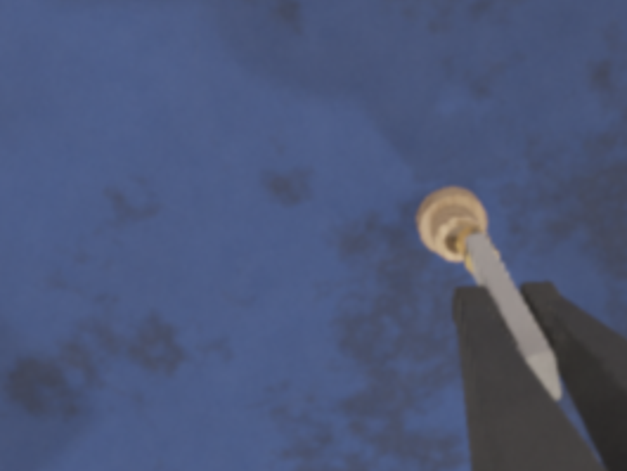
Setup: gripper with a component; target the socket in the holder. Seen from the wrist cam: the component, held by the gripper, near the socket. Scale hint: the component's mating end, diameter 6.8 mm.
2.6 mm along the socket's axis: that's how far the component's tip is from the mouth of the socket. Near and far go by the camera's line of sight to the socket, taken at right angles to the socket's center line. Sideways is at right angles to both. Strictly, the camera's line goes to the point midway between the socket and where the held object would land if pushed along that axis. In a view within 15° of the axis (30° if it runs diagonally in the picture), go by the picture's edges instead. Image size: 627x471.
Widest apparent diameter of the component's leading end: 33 px
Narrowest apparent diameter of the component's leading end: 27 px
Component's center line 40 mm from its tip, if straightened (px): (528, 351)
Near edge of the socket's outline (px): (454, 227)
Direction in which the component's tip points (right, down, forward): [-0.04, -0.46, 0.89]
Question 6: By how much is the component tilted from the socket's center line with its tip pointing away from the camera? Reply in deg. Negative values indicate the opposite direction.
0
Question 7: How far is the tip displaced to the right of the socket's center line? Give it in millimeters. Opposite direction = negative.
2.2
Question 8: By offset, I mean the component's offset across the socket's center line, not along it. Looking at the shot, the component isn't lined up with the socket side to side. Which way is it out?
Right
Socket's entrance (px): (460, 240)
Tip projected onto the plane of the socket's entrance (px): (468, 233)
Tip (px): (471, 239)
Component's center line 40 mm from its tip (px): (528, 351)
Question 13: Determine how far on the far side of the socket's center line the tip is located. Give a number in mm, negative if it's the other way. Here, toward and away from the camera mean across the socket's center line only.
-0.6
